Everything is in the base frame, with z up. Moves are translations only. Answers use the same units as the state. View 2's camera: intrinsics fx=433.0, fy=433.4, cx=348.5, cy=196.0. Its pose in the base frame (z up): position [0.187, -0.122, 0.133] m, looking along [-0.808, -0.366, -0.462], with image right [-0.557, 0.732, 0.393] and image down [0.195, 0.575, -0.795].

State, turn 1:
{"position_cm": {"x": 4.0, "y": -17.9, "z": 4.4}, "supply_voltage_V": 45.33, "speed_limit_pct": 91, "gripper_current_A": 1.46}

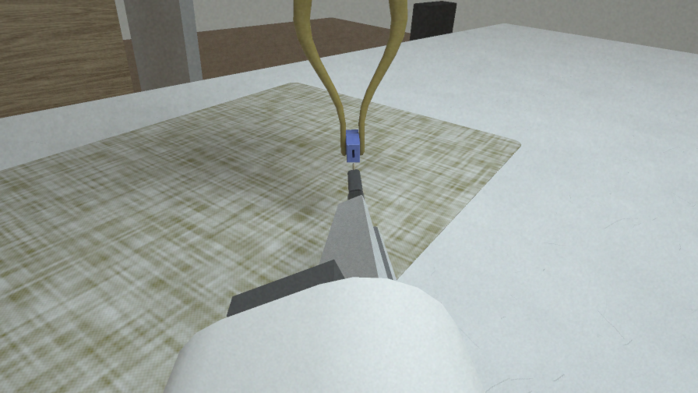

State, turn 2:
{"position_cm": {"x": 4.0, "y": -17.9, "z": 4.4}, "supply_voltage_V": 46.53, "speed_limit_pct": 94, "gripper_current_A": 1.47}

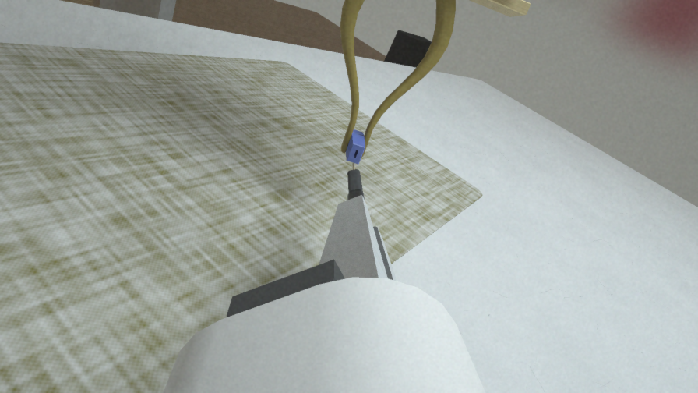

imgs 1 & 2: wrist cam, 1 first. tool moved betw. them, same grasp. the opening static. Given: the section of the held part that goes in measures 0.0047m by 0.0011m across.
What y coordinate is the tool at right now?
-17.9

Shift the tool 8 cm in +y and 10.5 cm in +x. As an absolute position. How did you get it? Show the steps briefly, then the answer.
Now at {"x": 4.0, "y": -17.9, "z": 4.4}
Move by {"x": 10.5, "y": 8.0, "z": 0.0}
x: 4.0 + 10.5 = 14.5
y: -17.9 + 8.0 = -9.9
z: 4.4 + 0.0 = 4.4
Final answer: {"x": 14.5, "y": -9.9, "z": 4.4}
